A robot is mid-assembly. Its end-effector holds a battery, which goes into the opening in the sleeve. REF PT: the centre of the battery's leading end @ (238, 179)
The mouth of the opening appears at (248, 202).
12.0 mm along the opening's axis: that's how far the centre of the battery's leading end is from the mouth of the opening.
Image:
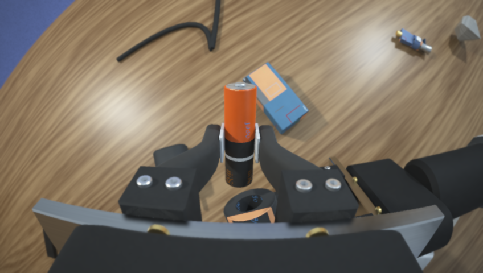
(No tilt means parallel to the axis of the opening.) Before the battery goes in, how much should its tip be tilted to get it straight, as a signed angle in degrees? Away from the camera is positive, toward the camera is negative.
-13°
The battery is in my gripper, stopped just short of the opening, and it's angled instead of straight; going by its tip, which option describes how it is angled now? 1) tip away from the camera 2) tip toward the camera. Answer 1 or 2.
1
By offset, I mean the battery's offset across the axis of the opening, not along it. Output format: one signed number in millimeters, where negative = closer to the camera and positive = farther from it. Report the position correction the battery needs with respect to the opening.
-5.8
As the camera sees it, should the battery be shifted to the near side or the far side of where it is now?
the near side
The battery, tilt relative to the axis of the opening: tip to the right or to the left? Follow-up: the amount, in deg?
left, 17°
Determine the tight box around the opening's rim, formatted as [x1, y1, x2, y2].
[235, 194, 262, 211]
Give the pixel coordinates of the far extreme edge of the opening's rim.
(246, 196)
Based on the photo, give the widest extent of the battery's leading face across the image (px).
27 px
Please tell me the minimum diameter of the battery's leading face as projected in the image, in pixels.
16 px
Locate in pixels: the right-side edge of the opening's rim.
(262, 197)
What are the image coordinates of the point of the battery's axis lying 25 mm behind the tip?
(239, 137)
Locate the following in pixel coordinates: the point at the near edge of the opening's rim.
(251, 210)
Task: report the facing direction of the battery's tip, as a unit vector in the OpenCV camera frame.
[-0.02, 0.91, 0.42]
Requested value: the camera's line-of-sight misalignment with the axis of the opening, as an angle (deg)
59°
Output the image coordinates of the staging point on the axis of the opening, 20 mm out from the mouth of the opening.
(236, 170)
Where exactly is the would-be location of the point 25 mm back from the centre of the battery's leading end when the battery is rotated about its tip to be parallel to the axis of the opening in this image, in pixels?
(223, 136)
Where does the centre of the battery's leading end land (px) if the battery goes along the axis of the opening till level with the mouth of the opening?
(245, 198)
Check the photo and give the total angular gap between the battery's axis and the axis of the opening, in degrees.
21°
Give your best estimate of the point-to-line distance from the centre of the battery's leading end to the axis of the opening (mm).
5.8 mm
